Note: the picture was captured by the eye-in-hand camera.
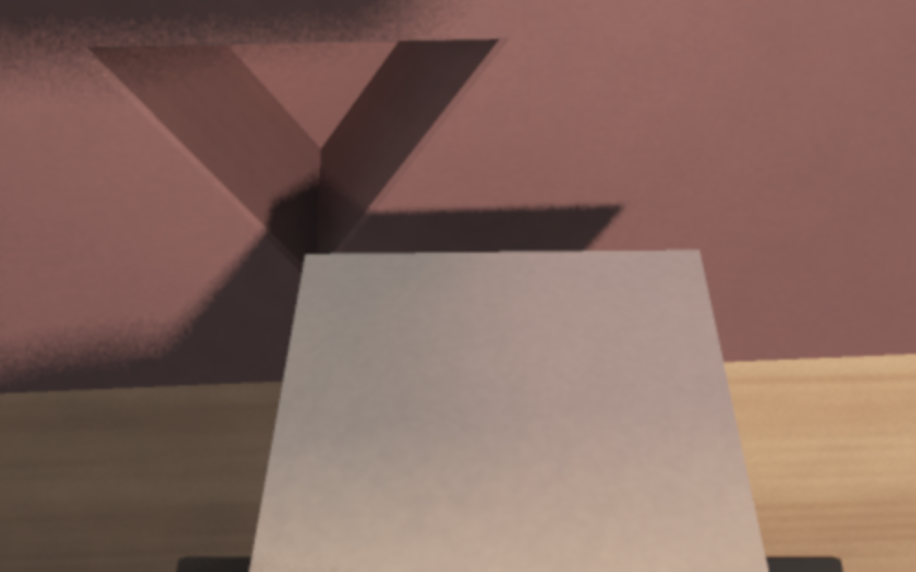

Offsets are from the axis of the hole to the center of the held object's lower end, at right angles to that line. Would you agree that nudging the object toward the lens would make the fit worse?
No
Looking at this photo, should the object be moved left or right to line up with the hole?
It should be moved left.
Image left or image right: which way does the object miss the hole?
Image right
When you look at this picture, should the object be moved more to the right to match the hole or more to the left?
left
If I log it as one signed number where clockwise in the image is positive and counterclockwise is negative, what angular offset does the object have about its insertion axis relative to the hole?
-2°
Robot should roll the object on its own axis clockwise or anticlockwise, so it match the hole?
clockwise
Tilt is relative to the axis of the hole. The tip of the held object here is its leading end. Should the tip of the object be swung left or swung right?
It should be swung left.
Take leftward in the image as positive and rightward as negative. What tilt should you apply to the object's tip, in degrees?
4°
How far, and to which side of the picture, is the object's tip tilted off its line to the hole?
4° to the right
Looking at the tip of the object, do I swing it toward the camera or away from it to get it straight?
Toward
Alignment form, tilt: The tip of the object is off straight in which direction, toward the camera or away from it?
The tip is off straight by 8° away from the camera.
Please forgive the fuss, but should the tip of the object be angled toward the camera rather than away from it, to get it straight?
Yes
